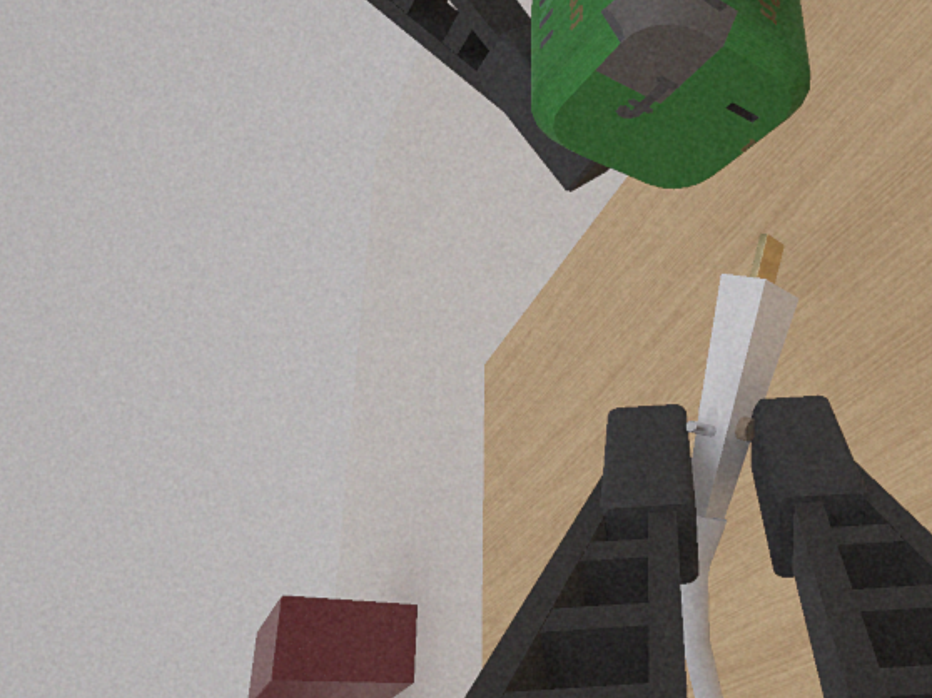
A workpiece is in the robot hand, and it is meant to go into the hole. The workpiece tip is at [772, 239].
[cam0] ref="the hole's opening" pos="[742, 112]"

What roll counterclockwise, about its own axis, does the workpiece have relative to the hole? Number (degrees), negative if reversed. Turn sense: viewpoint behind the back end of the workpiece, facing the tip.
-18

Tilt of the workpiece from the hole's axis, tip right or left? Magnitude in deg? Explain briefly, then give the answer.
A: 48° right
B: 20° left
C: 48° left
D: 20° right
Tip at [772, 239]
30 mm back along its center line: [704, 514]
If it were straight, that would be at [803, 516]
The difference has a component of 103.1 px left
At about 10.02 px/mm, that's 103.1 / 10.02 = 10.3 mm
Its back end leans asin(10.3 / 30) = 20° that way, so its tip points right
So: D

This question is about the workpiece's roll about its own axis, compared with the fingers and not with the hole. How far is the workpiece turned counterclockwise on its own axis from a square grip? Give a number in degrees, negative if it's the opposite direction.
+35

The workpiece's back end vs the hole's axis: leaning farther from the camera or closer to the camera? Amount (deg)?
farther, 18°

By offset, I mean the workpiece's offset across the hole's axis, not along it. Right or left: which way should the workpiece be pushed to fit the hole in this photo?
It should be pushed to the left.

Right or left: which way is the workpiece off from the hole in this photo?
It's off to the right.

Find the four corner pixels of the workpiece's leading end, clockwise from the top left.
[760, 232], [767, 233], [784, 245], [777, 244]

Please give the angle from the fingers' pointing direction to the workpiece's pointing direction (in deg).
64°

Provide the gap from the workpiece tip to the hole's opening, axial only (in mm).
16.4 mm

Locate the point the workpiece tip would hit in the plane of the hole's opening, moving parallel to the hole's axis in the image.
[758, 112]

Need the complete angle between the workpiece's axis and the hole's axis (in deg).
27°
